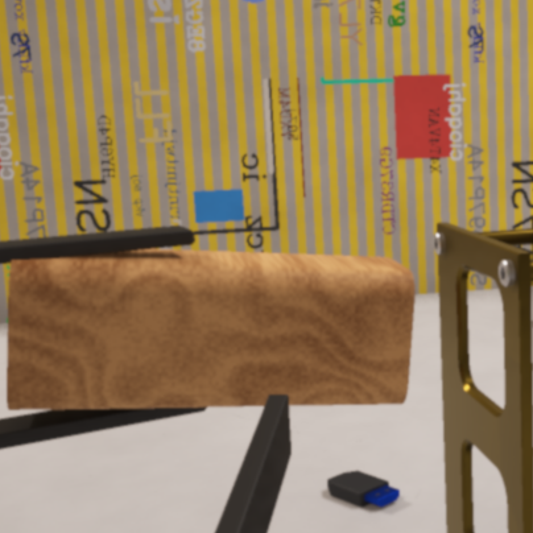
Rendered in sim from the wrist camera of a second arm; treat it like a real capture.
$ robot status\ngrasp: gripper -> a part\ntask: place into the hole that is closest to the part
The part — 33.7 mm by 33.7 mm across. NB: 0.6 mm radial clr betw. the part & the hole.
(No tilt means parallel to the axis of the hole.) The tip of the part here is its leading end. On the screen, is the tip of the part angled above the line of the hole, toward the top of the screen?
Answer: No

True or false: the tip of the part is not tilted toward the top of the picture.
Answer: True

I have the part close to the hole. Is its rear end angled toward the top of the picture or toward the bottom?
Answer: Top

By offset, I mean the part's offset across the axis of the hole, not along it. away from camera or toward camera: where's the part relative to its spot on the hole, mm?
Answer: toward camera, 4.8 mm

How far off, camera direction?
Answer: 4.8 mm too close to the camera.

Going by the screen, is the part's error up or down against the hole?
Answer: The error is up on the screen.

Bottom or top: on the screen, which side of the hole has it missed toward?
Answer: top
